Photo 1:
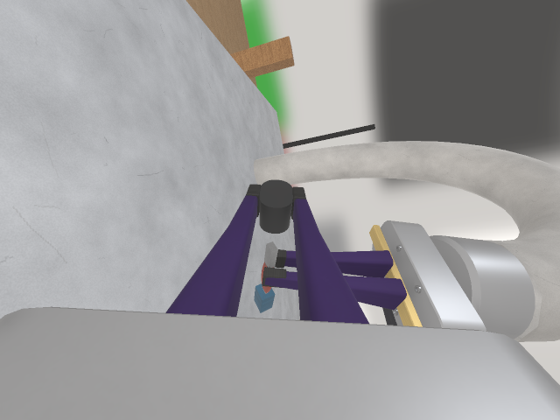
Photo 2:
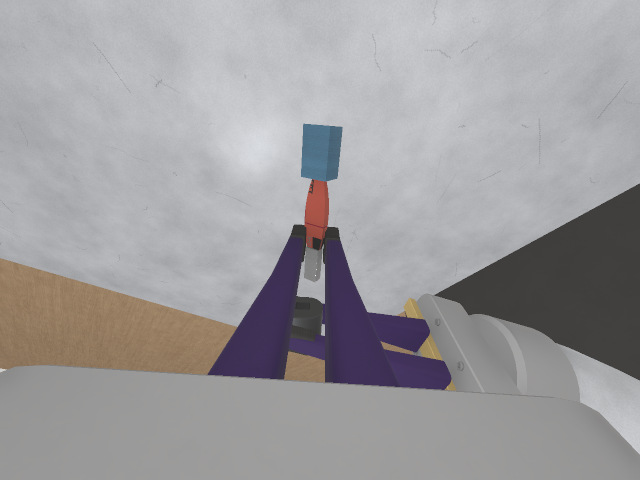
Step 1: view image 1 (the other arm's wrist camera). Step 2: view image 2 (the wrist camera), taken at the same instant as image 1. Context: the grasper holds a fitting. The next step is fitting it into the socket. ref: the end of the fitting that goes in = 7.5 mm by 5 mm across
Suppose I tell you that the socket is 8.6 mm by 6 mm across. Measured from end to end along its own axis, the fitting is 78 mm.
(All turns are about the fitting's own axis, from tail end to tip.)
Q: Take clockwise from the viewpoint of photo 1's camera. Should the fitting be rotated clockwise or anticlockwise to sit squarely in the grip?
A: Clockwise

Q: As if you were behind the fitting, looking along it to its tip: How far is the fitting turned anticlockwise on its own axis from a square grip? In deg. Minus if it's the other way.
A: -31
